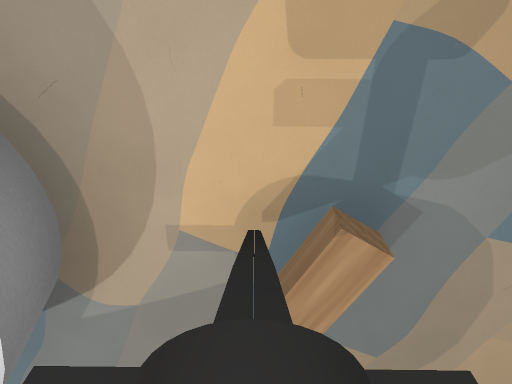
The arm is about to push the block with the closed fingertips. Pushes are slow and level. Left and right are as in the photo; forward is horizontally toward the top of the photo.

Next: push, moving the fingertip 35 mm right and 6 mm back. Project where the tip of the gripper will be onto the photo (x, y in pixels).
(329, 244)

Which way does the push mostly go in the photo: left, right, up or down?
right

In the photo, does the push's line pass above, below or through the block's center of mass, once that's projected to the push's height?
Above it

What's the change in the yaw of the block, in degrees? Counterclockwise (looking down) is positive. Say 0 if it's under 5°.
-24

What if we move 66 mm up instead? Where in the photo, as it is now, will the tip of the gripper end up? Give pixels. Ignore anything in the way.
(252, 359)
